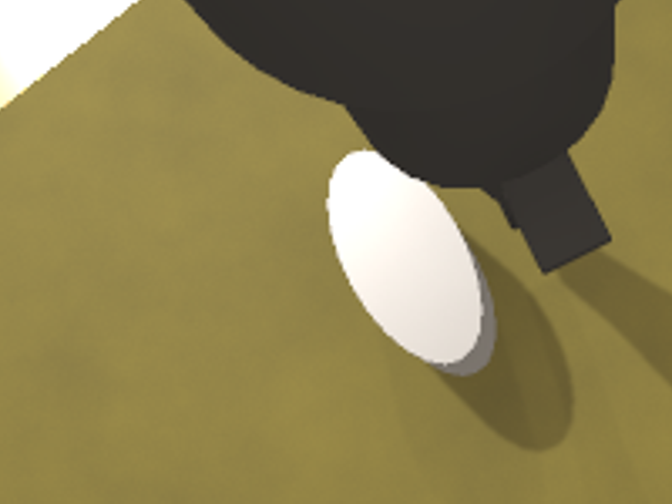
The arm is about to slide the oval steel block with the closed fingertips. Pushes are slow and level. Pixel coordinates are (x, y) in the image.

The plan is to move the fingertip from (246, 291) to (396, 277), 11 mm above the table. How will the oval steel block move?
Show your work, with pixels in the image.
In the image, it goes mostly right.
The center of mass is at (416, 269). Projected to the push's height, it's at (421, 274).
The push's line passes through the center of mass.
Pushing right, through the center of mass, slides it with almost no turn.
Answer: It slides along with almost no turn.
